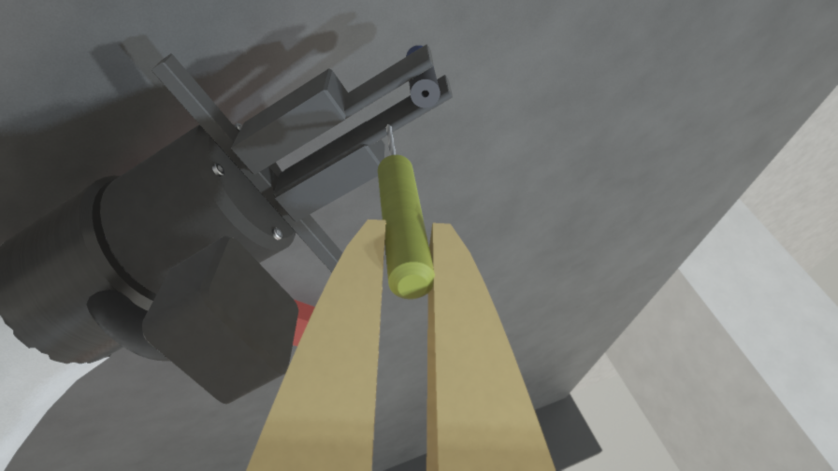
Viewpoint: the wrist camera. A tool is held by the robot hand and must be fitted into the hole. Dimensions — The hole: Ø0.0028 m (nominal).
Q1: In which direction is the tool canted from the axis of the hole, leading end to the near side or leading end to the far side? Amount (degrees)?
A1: 1° to the near side

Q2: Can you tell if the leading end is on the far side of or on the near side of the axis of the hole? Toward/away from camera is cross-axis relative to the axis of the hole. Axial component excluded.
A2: Far side

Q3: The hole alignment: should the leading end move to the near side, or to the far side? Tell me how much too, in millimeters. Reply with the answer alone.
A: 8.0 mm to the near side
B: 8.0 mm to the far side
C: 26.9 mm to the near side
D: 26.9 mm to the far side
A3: A

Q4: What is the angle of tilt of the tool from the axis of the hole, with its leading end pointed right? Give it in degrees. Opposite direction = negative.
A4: -3

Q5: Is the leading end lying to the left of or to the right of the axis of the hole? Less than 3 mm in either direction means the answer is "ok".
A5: Left

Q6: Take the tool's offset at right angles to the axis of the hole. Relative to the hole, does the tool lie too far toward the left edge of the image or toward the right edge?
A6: It lies too far toward the left edge.

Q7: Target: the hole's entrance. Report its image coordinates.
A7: (425, 93)

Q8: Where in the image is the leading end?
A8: (388, 124)

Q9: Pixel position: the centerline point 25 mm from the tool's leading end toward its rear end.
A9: (392, 155)

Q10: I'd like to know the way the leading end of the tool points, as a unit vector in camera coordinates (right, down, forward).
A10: [-0.10, -0.55, 0.83]

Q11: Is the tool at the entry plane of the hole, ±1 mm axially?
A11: No

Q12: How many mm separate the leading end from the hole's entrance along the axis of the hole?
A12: 4.9 mm

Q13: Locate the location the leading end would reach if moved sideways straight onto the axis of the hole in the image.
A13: (426, 98)

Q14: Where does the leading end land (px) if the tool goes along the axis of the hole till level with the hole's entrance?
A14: (388, 119)
